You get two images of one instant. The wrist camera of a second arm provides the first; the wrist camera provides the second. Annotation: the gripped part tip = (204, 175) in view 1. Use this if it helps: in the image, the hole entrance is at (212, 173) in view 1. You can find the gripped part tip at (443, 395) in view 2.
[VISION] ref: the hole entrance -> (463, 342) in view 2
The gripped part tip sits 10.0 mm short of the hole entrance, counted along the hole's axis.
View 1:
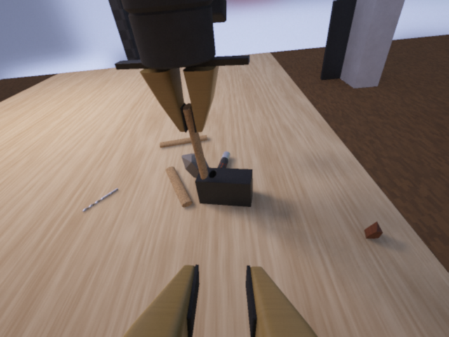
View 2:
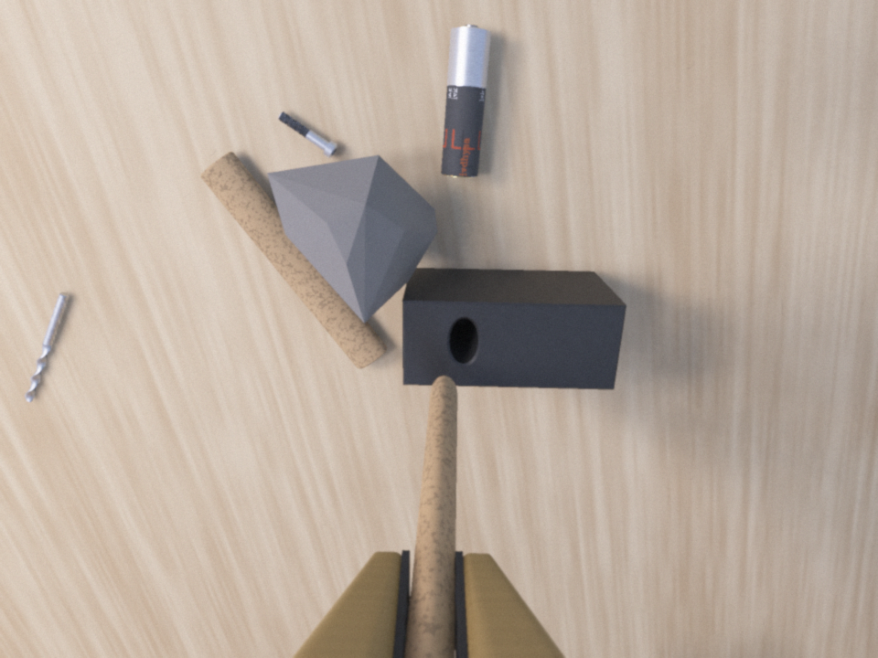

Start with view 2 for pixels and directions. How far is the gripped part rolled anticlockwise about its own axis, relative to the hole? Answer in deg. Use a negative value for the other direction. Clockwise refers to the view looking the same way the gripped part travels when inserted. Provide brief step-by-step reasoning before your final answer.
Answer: Across its tip, its midline runs from (432, 395) to (455, 395)
Matched to the hole, that would run from (432, 395) to (455, 395)
So it's rolled about 0°
Answer: 0
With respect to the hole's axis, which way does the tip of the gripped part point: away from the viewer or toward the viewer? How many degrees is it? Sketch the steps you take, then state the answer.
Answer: If it were straight, the gripped part would be seen about 29° from end-on
It's seen about 32° from end-on
Its tail end leans 32 - 29 = 3° away from the viewer, so its tip points toward the viewer
Answer: toward, 3°
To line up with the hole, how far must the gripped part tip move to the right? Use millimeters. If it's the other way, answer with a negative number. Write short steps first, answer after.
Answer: Tip at (443, 395), hole at (463, 342)
Gap along the axis ≈ 10.0 mm
Pushed straight in, it lands at (444, 382)
Its miss has a component of 20.8 px to the left
Scale that way ≈ 2.77 px/mm
Offset = 20.8 / 2.77 = 7.5 mm
Answer: +7.5
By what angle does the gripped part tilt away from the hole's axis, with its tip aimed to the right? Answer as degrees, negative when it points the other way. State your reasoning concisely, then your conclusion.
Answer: Tip at (443, 395)
50 mm back along its center line: (438, 497)
If it were straight, that would be at (442, 487)
The difference has a component of 5.0 px to the left
At about 3.8 px/mm, that's 5.0 / 3.8 = 1.3 mm
Its tail end leans asin(1.3 / 50) = 1° that way, so its tip points to the right
Answer: +1
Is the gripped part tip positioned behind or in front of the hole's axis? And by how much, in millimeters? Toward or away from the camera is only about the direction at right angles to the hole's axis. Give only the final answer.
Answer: behind, 15.8 mm
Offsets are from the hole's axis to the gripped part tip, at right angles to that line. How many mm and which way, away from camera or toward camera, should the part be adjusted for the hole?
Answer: 15.8 mm toward the camera.
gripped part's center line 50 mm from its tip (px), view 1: (197, 145)
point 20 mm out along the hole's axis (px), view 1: (211, 162)
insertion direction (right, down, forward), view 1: [0.09, 0.79, 0.61]
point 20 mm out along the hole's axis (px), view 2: (465, 366)
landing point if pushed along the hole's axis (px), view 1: (205, 180)
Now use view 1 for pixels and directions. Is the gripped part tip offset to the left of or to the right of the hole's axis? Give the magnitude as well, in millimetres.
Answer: left, 11.6 mm
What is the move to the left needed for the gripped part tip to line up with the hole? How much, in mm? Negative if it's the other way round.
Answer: -11.6
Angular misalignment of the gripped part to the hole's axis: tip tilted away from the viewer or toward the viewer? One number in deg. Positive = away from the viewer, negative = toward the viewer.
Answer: +3
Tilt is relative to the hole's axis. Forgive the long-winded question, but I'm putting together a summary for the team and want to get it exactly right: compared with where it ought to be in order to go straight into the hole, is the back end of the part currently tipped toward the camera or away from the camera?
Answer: Toward
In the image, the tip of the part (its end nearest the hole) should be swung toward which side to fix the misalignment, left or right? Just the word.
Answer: left
